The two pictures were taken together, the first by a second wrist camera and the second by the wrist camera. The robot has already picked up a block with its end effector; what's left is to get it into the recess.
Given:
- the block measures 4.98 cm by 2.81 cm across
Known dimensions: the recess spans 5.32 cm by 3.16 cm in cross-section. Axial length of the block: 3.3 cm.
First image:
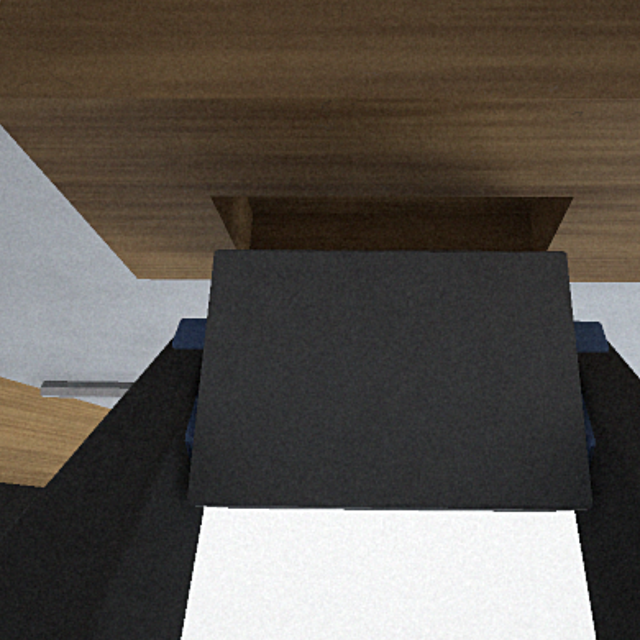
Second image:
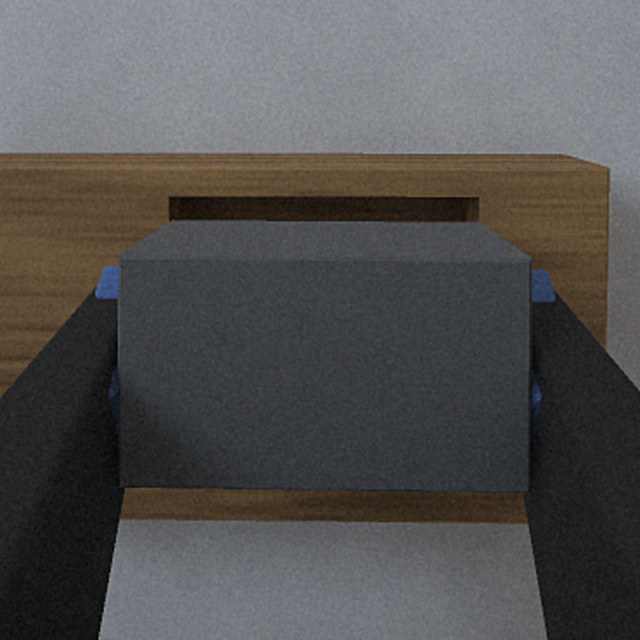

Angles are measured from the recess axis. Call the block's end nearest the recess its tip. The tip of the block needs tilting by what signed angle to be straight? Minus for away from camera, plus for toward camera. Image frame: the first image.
-3°

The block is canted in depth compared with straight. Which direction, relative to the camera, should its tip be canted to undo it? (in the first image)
Away from the camera

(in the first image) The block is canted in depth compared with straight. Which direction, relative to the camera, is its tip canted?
Toward the camera

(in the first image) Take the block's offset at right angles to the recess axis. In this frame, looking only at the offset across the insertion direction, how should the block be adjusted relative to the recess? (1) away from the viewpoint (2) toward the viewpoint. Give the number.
1

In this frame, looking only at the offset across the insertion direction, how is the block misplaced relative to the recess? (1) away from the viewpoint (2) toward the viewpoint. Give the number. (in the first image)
2

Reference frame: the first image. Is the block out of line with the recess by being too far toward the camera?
Yes
